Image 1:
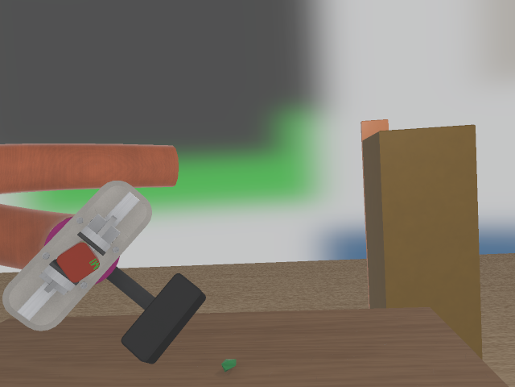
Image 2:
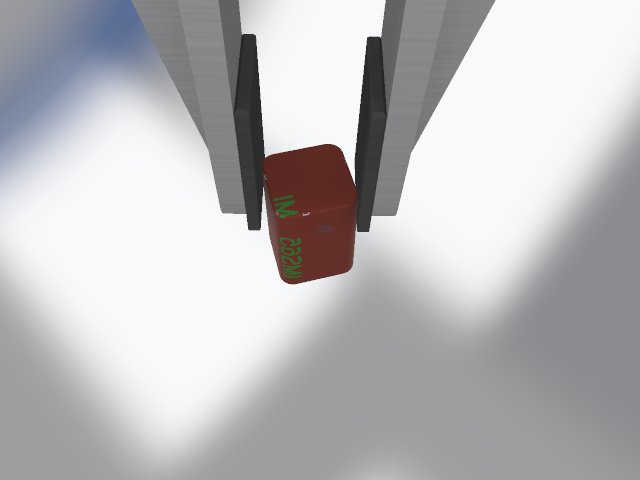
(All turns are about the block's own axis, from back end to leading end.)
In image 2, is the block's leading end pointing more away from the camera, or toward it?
away
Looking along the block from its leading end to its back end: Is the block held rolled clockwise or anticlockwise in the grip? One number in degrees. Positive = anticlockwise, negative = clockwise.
-15
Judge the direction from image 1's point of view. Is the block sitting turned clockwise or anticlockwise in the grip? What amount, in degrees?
clockwise, 15 degrees
